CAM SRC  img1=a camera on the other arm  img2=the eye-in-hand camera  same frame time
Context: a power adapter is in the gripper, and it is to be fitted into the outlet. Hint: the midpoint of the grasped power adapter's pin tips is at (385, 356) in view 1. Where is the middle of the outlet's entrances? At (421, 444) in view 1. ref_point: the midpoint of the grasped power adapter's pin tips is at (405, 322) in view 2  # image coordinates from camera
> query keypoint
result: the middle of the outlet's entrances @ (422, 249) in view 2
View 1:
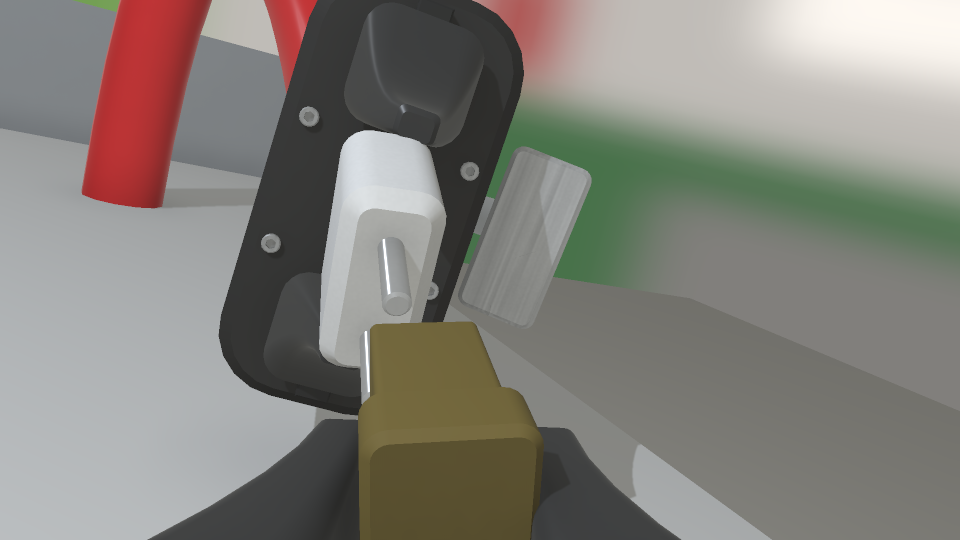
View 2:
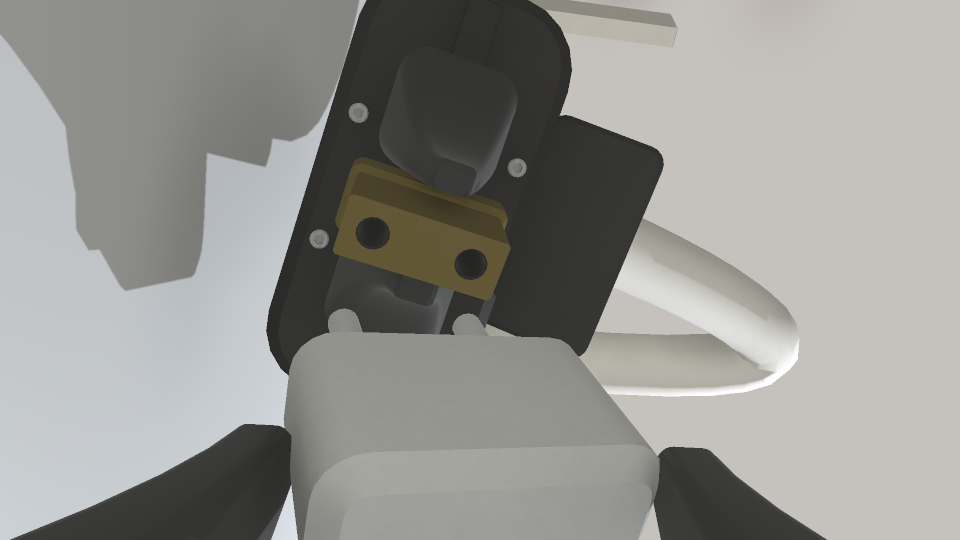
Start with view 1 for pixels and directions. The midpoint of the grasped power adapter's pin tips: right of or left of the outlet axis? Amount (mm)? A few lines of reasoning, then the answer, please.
Tip at (385, 356), outlet at (421, 444)
Gap along the axis ≈ 27.8 mm
Pushed straight in, it lands at (397, 459)
Its miss has a component of 26.5 px left
Scale that way ≈ 8.62 px/mm
Offset = 26.5 / 8.62 = 3.1 mm
So: 3.1 mm left
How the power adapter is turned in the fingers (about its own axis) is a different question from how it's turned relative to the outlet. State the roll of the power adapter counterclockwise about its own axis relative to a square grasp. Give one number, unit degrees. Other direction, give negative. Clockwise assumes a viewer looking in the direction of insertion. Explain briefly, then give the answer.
Across its tip, its midline runs from (372, 355) to (399, 357)
Square in the fingers, that would run from (372, 353) to (398, 359)
So it's rolled about 10° clockwise
So: -10
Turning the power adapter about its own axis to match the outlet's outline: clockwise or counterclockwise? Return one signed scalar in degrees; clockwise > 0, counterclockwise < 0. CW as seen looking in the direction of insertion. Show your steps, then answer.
Across its tip, its midline runs from (372, 355) to (399, 357)
Matched to the outlet, that would run from (372, 357) to (399, 356)
So it's rolled about 9° counterclockwise
So: 9
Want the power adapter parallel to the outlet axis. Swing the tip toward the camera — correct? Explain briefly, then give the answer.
Tip at (385, 356)
30 mm back along its center line: (377, 252)
If it were straight, that would be at (378, 288)
The difference has a component of 36.4 px toward the camera
At about 5.05 px/mm, that's 36.4 / 5.05 = 7.2 mm
Its rear end leans asin(7.2 / 30) = 14° that way, so its tip points away from the camera
So: Yes
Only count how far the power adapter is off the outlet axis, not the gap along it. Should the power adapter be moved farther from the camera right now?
No
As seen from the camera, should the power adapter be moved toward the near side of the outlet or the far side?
near
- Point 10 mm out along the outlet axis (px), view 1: (414, 402)
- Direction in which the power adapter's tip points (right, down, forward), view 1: [0.16, 0.54, -0.83]
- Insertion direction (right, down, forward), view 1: [0.17, 0.32, -0.93]
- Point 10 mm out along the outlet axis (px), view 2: (422, 267)
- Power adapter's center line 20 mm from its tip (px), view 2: (439, 397)
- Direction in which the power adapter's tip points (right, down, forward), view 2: [-0.30, -0.41, 0.86]
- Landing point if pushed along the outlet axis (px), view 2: (408, 260)
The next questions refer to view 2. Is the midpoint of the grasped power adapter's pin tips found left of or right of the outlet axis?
Left
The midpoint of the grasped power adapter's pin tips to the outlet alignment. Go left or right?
Right
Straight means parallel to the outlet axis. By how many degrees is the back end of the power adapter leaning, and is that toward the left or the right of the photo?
13°, toward the right.
